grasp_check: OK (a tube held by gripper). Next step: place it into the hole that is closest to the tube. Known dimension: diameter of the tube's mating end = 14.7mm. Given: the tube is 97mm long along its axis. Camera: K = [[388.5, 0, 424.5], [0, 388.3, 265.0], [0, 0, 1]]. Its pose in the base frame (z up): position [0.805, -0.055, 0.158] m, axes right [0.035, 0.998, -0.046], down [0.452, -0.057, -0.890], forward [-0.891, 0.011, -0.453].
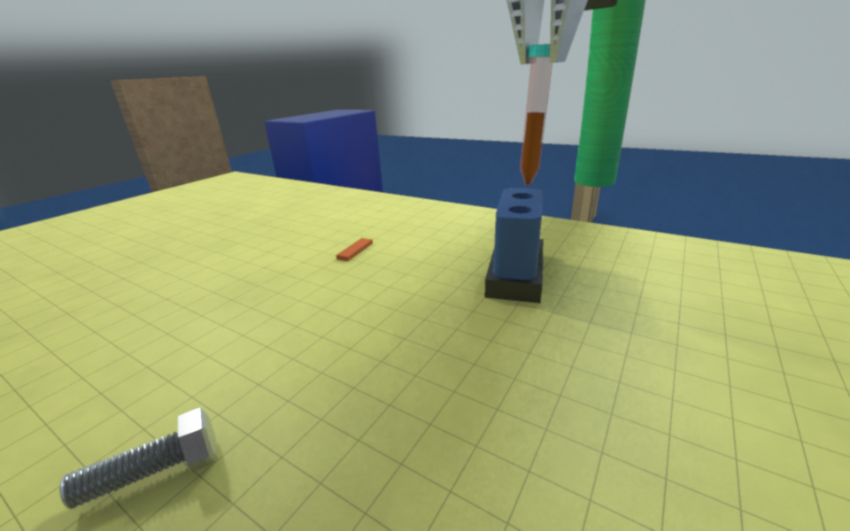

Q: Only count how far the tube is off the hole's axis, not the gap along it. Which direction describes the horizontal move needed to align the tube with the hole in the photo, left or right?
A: Left

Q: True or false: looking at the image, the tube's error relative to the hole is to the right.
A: True
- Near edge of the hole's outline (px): [519, 213]
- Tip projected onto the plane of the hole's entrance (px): [526, 207]

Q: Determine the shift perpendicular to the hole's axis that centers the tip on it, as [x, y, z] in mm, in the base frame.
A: [4.3, -5.9, 0.0]
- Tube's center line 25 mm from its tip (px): [531, 152]
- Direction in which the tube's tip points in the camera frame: [0.01, 0.89, 0.46]
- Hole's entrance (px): [520, 209]
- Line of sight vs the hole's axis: 71°
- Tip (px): [527, 185]

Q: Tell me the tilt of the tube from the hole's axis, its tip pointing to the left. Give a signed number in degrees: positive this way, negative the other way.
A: 2

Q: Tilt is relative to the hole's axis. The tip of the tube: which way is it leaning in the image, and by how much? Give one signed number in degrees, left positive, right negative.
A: 2°

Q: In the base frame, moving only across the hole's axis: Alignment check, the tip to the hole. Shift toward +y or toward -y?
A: -y

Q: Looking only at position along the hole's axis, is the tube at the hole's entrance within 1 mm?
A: No

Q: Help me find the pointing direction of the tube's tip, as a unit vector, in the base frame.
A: [-0.01, -0.04, -1.00]
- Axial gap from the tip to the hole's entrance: 18.4 mm
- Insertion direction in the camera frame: [0.05, 0.89, 0.45]

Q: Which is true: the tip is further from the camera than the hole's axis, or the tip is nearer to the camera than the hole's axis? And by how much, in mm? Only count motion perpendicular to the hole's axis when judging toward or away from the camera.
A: Hard to tell from this view: probably between 1.0 mm further and 12.0 mm further. I'd look again from closer, or from another side.
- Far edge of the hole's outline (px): [520, 205]
